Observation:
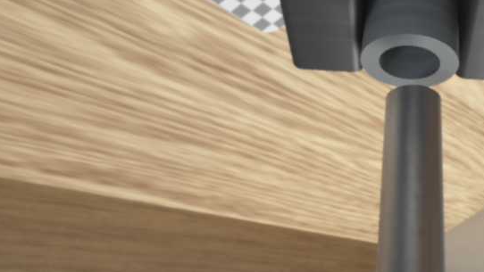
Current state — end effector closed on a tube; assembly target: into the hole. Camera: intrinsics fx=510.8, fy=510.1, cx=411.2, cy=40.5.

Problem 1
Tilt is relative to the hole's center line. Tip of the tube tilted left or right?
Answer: Left

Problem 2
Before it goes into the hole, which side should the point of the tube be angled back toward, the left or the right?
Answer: It should be angled back toward the right.

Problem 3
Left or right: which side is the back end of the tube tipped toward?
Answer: Right

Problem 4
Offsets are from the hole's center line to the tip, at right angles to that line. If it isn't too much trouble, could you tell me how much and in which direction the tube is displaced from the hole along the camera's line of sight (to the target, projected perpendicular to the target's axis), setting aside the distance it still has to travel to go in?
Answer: 2.1 mm toward the camera

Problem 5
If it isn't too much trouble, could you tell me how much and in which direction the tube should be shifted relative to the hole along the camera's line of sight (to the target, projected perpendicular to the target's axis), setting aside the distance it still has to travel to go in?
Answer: 2.1 mm away from the camera

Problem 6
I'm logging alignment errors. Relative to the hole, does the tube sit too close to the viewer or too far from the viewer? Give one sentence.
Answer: It sits too close to the viewer.

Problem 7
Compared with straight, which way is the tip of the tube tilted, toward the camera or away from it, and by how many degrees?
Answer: Away from the camera, 2°

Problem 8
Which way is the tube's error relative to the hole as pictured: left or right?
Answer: Right

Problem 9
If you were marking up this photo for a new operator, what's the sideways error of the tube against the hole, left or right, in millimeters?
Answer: Right, 1.0 mm

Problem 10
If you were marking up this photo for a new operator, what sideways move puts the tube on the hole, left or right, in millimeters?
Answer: Left, 1.0 mm
